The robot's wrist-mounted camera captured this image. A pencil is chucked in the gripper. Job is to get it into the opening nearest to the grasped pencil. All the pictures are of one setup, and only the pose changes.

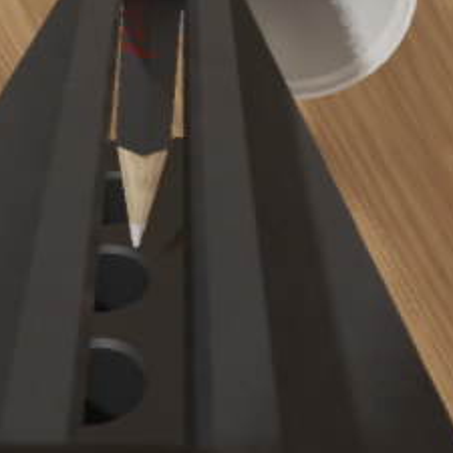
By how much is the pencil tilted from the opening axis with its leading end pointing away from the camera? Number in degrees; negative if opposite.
6
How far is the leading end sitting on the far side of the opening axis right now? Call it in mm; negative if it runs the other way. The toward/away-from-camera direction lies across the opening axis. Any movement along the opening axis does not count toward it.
-1.8
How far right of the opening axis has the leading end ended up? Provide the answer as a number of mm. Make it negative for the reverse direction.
6.0
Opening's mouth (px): [102, 277]

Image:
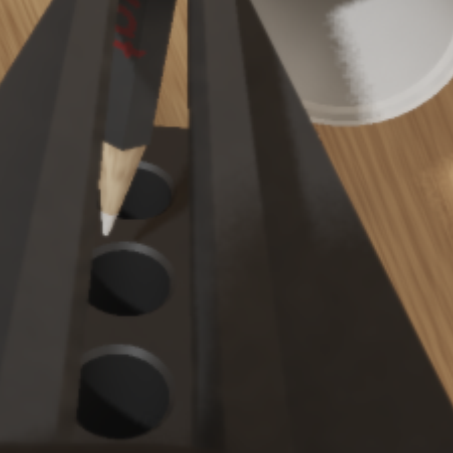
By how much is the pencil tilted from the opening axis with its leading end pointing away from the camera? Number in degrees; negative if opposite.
2
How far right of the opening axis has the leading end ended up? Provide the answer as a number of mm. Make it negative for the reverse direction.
-3.7
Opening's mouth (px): [125, 277]

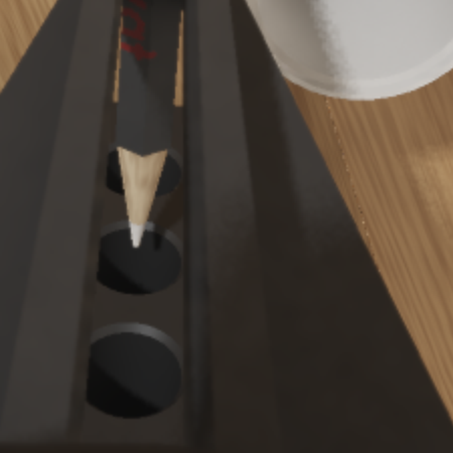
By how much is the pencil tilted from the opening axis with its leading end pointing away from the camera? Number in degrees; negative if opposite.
0
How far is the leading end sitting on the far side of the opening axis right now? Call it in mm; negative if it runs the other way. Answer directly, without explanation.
0.0
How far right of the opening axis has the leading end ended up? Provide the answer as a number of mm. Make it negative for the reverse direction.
0.0
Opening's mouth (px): [135, 255]

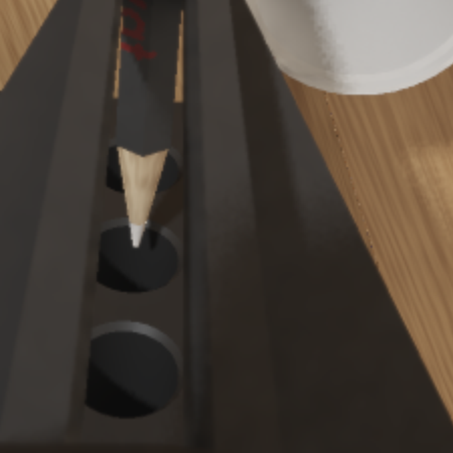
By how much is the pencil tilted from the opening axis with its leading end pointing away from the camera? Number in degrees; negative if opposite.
0
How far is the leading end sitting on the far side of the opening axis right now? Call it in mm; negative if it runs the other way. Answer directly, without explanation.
1.7
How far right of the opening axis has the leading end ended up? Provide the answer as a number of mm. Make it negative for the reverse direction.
0.6
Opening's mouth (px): [132, 253]
